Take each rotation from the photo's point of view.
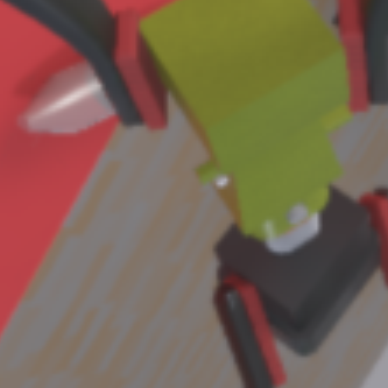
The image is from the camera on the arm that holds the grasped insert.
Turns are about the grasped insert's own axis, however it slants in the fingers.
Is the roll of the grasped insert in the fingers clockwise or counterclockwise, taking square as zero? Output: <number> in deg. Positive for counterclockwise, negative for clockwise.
29

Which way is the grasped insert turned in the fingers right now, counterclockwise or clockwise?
counterclockwise
